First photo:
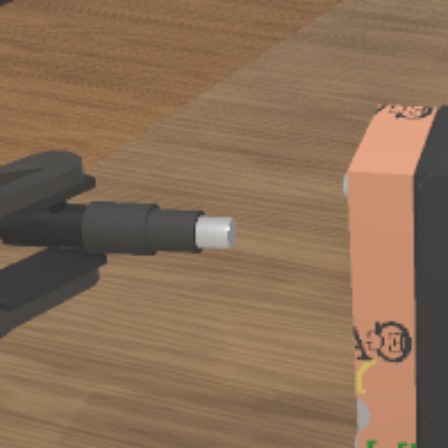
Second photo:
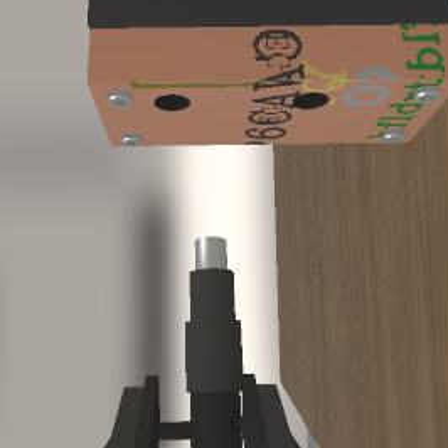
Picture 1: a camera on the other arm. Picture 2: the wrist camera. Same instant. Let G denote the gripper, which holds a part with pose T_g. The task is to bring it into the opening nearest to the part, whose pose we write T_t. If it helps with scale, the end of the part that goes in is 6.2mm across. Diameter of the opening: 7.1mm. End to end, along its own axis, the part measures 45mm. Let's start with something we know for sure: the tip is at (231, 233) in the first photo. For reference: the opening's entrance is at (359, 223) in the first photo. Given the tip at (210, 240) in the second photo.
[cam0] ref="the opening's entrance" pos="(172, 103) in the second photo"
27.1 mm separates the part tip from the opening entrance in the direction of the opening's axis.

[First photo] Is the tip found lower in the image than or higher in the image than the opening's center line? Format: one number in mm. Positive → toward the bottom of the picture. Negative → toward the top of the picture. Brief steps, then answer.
Tip at (231, 233), opening at (359, 223)
Gap along the axis ≈ 27.1 mm
Pushed straight in, it lands at (367, 241)
Its miss has a component of 17.3 px toward the bottom of the picture
Scale that way ≈ 5.11 px/mm
Offset = 17.3 / 5.11 = 3.4 mm
Answer: 3.4
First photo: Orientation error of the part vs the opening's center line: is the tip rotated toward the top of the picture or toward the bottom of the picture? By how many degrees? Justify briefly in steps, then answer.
Tip at (231, 233)
30 mm back along its center line: (82, 226)
If it were straight, that would be at (83, 224)
The difference has a component of 2.3 px toward the bottom of the picture
At about 4.99 px/mm, that's 2.3 / 4.99 = 0.5 mm
Its back end leans asin(0.5 / 30) = 1° that way, so its tip points toward the top of the picture
Answer: 1 degree up
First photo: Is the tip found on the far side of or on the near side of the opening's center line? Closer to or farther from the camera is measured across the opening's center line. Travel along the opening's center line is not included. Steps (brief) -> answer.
The first photo: tip at (231, 233), opening at (359, 223)
The second photo: tip at (210, 240), opening at (172, 103)
Let g be the gap along the axis, d the offset away from the first photo's camera, and s the offset downward in the first photo
s ≈ 3.4 mm
In the first photo it looks 25.0 mm out along the axis: 0.98 g - 0.19 d = 25.0
In the second photo it looks 26.8 mm out along the axis: 0.89 g + 0.38 d - 0.24 s = 26.8
Solving: g = 27.2 mm, d = 8.9 mm
Answer: far side
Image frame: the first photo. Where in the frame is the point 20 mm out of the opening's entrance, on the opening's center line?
(256, 217)
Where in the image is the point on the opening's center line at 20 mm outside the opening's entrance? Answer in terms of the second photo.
(172, 197)
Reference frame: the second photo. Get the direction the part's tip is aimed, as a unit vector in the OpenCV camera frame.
[-0.02, -0.94, 0.34]
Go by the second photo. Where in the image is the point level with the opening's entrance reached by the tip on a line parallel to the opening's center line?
(207, 115)
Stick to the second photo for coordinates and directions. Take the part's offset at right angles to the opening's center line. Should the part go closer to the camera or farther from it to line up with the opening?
Closer
